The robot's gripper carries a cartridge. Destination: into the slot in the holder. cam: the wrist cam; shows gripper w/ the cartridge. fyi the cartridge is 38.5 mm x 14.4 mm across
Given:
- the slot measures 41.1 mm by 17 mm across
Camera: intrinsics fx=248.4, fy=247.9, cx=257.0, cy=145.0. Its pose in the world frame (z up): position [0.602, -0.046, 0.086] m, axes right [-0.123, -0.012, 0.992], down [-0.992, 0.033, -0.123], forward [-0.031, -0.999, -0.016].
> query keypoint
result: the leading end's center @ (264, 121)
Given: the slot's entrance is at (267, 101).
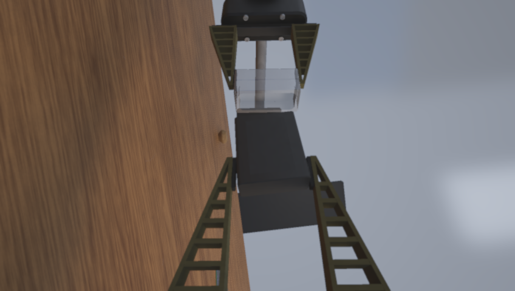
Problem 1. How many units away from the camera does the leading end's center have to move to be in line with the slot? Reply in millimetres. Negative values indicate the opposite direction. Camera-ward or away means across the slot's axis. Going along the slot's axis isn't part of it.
+5.4
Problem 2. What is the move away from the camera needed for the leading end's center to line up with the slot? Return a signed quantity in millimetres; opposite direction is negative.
+5.4
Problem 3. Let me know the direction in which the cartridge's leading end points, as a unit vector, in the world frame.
[0.76, -0.65, -0.01]
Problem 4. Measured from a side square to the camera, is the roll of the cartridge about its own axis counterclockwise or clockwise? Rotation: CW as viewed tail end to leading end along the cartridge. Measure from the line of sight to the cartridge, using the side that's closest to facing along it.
Clockwise
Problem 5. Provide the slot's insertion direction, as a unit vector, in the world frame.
[0.80, -0.60, 0.08]
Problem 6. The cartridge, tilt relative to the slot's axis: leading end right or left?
Left
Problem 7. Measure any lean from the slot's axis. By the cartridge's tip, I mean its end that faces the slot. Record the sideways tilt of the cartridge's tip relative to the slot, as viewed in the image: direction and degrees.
Left, 5°
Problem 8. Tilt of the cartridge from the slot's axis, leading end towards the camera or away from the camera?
Away
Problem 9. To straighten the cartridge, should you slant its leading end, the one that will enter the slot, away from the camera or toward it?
toward
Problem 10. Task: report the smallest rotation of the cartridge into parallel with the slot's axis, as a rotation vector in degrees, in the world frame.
[-3, -4, 4]
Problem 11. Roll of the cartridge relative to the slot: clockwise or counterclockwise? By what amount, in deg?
Counterclockwise, 2°
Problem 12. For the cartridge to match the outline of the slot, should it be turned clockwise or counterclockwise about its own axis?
Clockwise
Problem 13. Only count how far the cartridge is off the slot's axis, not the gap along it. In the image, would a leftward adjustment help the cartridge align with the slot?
No
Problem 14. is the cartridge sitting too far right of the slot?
no
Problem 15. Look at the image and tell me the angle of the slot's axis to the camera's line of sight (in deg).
45°
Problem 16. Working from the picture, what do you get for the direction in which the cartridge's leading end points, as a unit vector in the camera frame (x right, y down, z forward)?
[-0.09, -0.77, 0.63]
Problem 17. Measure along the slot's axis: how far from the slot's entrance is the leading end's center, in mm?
23.0 mm
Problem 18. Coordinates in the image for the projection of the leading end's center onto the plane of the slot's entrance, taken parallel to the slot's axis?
(263, 96)
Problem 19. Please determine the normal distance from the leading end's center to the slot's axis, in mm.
5.8 mm
